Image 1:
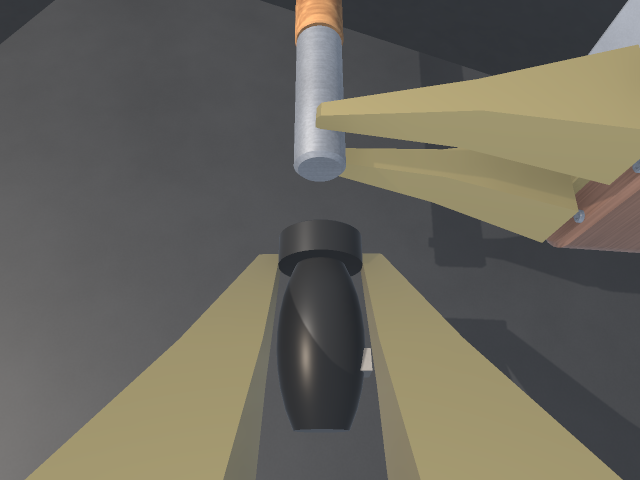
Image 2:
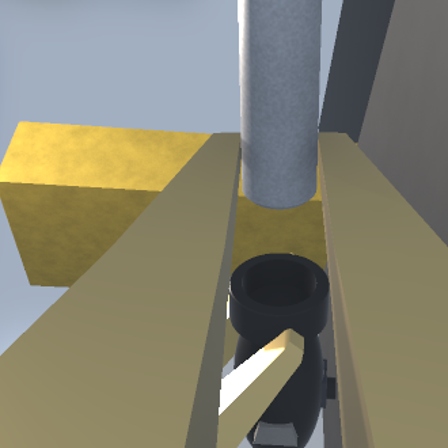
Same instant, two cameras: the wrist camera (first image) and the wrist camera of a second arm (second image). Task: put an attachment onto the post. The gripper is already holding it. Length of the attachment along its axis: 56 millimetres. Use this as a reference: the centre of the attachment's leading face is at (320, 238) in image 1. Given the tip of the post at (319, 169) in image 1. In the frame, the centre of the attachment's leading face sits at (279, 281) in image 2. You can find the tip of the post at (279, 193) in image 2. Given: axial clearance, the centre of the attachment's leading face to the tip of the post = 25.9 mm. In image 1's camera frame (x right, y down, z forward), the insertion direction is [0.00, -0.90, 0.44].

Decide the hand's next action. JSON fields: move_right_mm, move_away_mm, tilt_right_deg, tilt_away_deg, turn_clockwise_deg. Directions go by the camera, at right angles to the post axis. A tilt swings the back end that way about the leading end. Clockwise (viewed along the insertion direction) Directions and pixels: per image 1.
{"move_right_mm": 0.0, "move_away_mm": 0.0, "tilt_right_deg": 0, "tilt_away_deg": 0, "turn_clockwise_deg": 0}
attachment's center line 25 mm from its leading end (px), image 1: (320, 315)
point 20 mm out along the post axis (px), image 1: (320, 221)
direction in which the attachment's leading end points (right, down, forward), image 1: [0.00, -0.90, 0.44]
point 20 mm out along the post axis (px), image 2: (279, 262)
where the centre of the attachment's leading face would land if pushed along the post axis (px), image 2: (279, 193)
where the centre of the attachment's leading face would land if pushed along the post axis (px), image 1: (319, 169)
